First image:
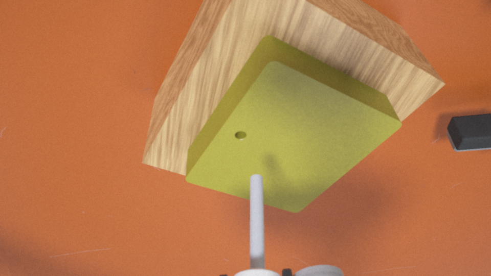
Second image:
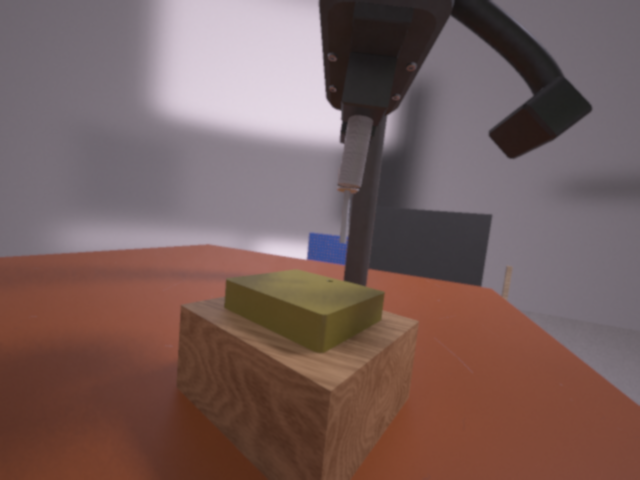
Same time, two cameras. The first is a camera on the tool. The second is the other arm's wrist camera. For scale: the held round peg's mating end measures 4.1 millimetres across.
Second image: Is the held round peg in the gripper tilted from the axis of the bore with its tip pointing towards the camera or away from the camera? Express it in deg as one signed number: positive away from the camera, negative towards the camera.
-4
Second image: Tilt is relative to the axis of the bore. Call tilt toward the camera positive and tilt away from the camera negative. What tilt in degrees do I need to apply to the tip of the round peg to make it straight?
-4°
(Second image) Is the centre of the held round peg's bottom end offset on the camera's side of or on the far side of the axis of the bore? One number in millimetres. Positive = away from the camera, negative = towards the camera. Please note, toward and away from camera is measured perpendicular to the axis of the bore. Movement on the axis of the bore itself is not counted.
-4
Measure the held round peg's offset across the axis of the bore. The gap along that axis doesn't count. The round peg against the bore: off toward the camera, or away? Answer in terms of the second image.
toward the camera
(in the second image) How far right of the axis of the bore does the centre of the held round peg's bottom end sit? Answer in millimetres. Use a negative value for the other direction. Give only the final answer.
5
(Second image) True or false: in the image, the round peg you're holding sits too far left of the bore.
False
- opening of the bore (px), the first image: (240, 135)
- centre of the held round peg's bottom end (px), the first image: (256, 178)
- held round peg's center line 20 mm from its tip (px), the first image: (257, 235)
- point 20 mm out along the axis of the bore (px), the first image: (243, 176)
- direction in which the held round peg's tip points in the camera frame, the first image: [0.01, -0.73, 0.69]
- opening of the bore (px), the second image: (329, 280)
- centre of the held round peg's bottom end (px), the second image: (342, 243)
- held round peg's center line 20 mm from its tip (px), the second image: (345, 210)
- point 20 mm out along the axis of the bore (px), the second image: (332, 249)
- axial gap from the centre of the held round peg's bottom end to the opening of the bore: 25 mm
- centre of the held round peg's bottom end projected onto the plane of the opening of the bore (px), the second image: (338, 283)
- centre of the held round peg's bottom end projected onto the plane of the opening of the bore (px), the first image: (251, 124)
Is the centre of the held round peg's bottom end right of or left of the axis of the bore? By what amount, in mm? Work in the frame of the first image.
4 mm right
